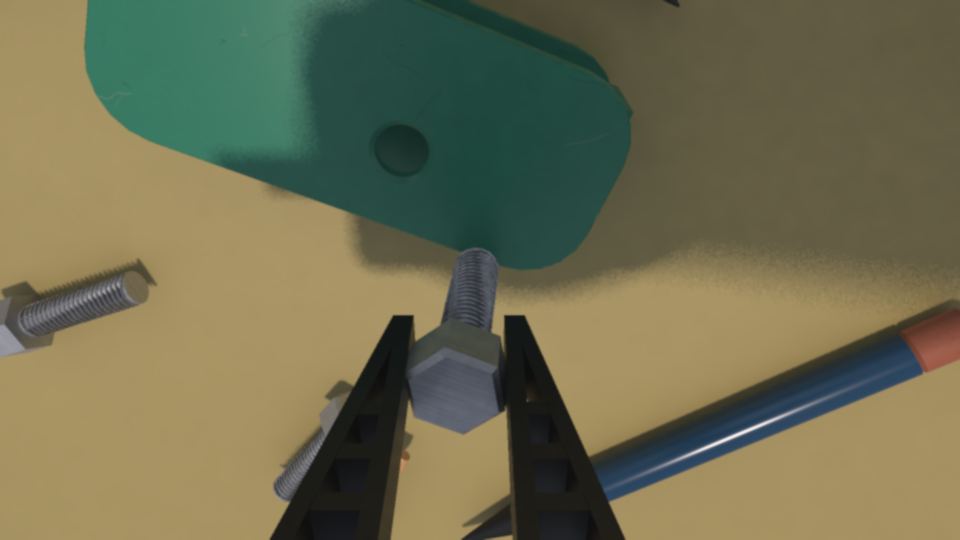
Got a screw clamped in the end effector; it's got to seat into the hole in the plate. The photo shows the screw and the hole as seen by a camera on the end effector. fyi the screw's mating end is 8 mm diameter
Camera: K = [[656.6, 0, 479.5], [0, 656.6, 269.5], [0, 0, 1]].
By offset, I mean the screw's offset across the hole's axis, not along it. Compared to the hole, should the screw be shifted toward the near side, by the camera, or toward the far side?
Toward the near side, 17 mm.
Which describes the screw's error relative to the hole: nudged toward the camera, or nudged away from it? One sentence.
It's nudged away from the camera.
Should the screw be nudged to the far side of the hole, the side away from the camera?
No
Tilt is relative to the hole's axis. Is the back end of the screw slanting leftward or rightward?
It slants leftward.
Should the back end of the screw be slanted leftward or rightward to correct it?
It should be slanted rightward.
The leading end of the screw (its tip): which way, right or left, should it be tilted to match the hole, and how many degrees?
Left, 3°
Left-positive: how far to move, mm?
17 mm
